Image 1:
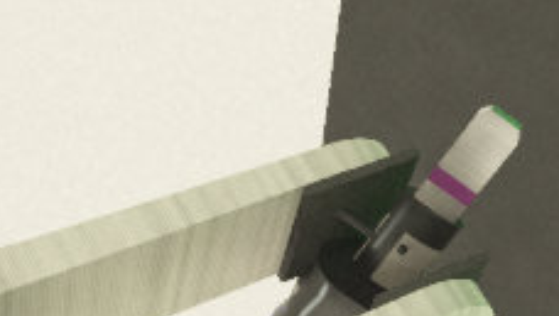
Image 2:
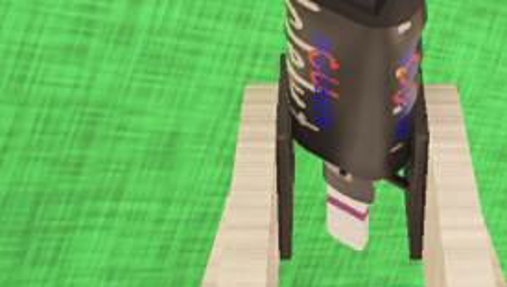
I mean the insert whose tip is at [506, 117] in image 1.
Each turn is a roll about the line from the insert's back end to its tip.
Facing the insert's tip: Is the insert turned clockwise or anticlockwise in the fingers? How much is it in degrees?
30.2° anticlockwise

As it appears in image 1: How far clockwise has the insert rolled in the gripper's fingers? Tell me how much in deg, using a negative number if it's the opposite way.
-30.2

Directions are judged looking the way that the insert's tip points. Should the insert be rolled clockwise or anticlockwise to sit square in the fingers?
anticlockwise
